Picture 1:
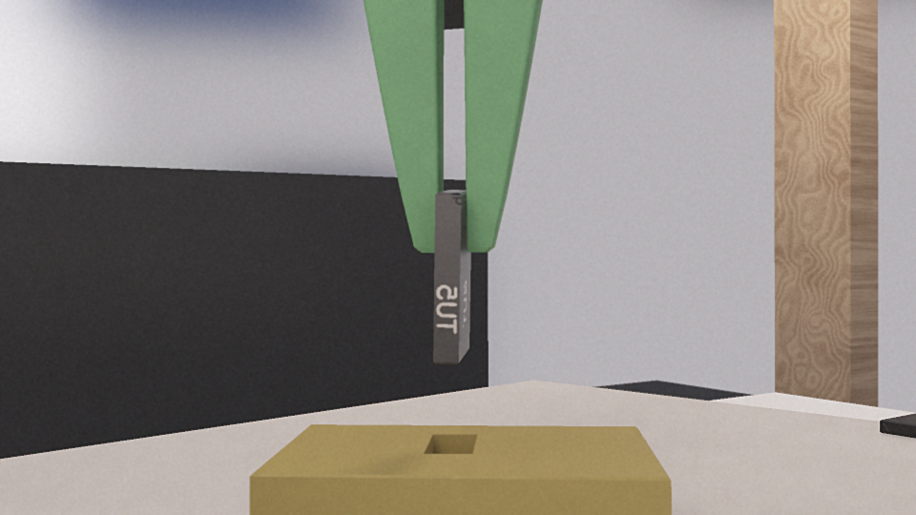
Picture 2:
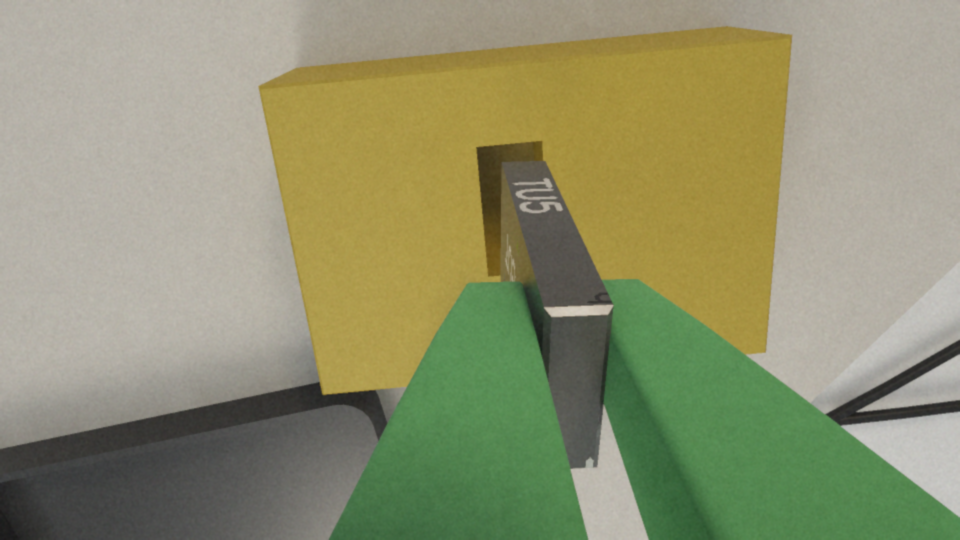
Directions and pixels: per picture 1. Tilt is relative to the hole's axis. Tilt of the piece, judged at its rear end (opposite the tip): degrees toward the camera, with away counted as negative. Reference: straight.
5.4°

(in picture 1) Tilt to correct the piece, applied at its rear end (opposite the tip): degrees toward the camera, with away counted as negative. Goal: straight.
-5.4°

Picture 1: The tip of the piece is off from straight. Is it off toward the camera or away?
away

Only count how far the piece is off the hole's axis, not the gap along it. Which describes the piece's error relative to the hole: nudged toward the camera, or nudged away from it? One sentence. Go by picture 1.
It's nudged away from the camera.

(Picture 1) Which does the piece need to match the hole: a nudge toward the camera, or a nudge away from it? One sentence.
It needs a nudge toward the camera.

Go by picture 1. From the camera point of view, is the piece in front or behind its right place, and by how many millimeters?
Behind, 6 mm
